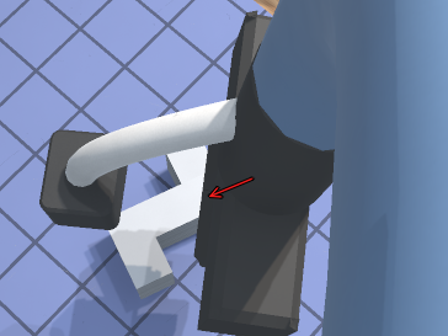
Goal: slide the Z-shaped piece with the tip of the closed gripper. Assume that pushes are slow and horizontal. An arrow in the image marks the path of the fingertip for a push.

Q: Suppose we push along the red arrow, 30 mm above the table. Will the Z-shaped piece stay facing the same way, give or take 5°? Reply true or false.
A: true

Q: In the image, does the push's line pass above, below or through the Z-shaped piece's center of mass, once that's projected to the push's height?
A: Through it

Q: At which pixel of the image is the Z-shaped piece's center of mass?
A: [170, 218]

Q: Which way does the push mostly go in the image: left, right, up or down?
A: left
